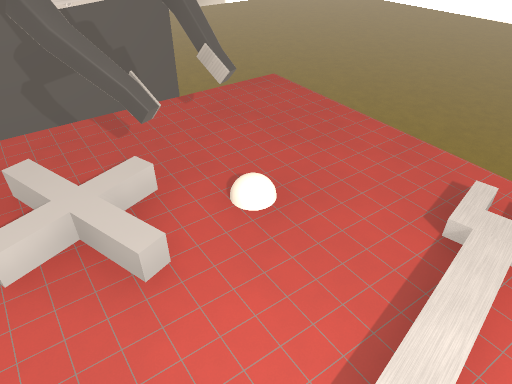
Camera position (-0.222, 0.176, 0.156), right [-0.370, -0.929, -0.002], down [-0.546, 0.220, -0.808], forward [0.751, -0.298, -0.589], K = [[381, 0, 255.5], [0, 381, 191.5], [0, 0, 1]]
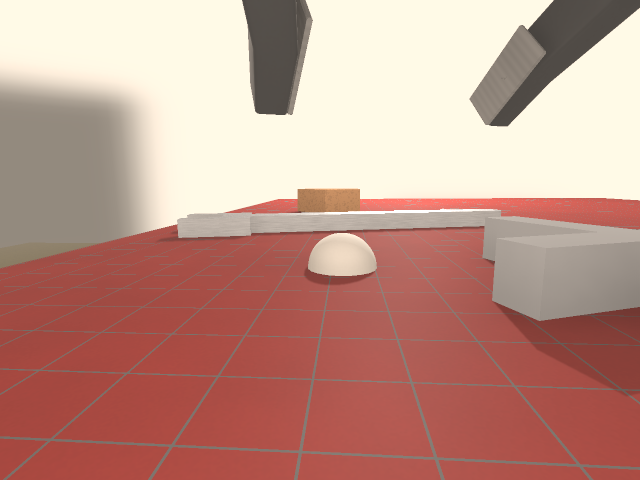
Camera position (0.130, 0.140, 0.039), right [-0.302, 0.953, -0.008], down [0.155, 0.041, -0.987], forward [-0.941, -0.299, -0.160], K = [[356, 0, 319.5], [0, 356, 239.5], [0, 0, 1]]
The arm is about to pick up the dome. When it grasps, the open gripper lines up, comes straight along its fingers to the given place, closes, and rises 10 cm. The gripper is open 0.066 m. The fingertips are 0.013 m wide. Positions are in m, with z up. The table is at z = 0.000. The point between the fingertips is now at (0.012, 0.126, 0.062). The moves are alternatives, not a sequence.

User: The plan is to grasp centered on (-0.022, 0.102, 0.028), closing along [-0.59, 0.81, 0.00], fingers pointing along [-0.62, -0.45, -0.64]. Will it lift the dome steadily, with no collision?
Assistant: No

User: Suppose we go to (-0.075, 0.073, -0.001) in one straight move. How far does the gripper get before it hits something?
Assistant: About 0.110 m

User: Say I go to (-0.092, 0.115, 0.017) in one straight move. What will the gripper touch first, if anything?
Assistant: Nothing
